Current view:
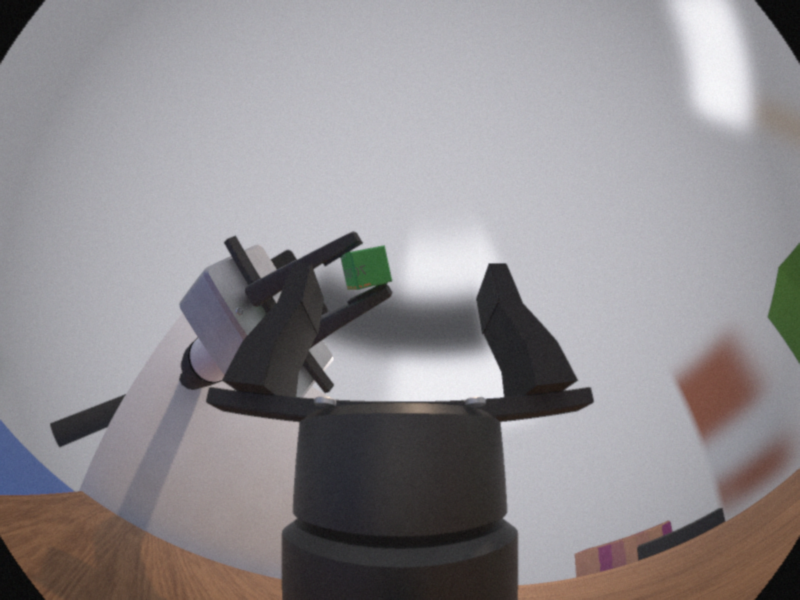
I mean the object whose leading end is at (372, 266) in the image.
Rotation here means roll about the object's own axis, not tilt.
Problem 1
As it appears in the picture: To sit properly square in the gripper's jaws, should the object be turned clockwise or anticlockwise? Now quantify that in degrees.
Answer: Anticlockwise, 20°
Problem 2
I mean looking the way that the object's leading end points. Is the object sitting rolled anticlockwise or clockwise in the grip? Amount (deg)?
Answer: Anticlockwise, 20°
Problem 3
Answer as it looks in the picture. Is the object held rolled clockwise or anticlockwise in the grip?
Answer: Clockwise
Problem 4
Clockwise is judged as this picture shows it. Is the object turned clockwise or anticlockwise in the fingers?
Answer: Clockwise
